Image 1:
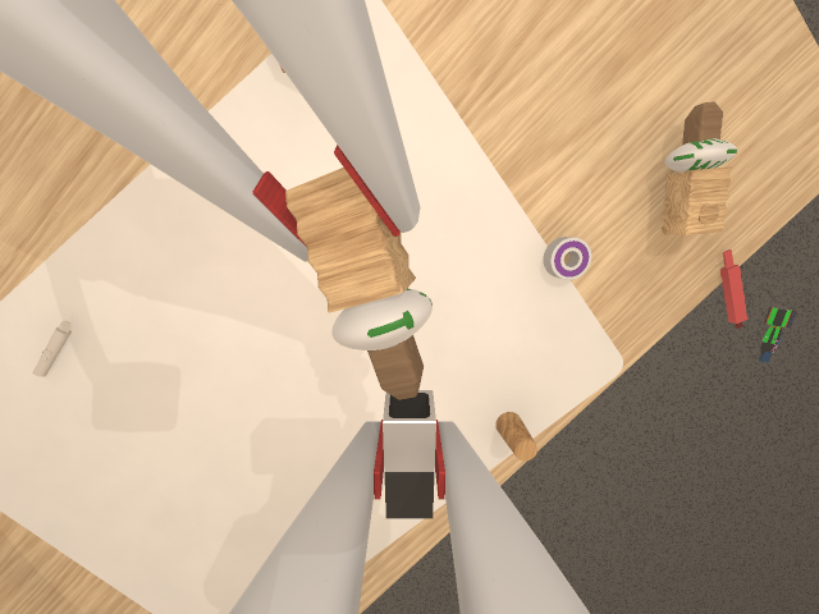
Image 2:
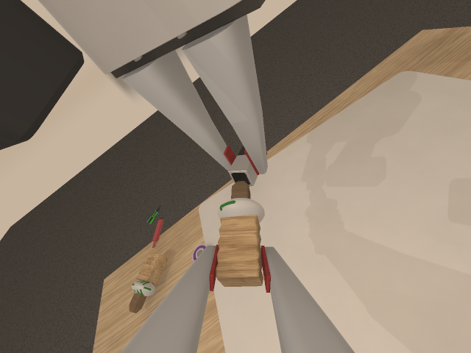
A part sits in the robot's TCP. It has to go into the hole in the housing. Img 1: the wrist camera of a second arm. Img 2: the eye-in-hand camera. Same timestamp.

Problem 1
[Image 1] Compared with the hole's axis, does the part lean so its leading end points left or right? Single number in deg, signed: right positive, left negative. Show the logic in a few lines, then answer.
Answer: Leading end at (408, 393)
50 mm back along its center line: (363, 264)
If it were straight, that would be at (408, 261)
The difference has a component of 46.9 px left
At about 3.06 px/mm, that's 46.9 / 3.06 = 15.3 mm
Its rear end leans asin(15.3 / 50) = 18° that way, so its leading end points right
Final answer: 18
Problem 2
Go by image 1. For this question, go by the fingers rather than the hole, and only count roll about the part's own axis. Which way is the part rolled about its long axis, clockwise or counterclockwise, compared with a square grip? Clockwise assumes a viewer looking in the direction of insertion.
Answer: counterclockwise
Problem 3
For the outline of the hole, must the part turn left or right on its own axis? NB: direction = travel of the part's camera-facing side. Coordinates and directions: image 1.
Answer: right
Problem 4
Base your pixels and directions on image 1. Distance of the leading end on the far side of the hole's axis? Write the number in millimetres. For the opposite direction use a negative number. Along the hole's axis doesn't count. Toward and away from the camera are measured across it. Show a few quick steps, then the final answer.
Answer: Image 1: leading end at (408, 393), hole at (409, 404)
Image 2: leading end at (241, 183), hole at (240, 179)
Let g be the gap along the axis, d the offset away from image 1's camera, and s the offset to the right in image 1
s ≈ -0.2 mm
In image 1 it looks 4.1 mm out along the axis: 0.79 g + 0.61 d = 4.1
In image 2 it looks 2.4 mm across the axis (right is positive): 0.63 d - 0.77 s = 2.4
Solving: g = 2.4 mm, d = 3.6 mm
Final answer: 3.6
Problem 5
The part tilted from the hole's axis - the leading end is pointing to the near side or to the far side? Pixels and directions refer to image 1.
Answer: near side
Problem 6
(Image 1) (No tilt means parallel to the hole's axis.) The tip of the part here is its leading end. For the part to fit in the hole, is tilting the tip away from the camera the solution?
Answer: Yes
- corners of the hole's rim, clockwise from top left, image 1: (390, 392), (428, 392), (430, 418), (388, 418)
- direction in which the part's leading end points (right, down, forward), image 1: [0.31, 0.93, 0.22]
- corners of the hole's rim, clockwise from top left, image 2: (230, 173), (245, 172), (250, 184), (236, 184)
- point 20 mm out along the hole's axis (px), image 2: (232, 196)
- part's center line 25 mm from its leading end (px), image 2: (241, 207)
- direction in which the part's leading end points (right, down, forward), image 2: [0.03, -0.74, 0.67]
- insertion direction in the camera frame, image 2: [0.36, -0.69, 0.63]
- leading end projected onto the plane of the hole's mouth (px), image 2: (242, 181)
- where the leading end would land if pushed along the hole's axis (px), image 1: (408, 398)
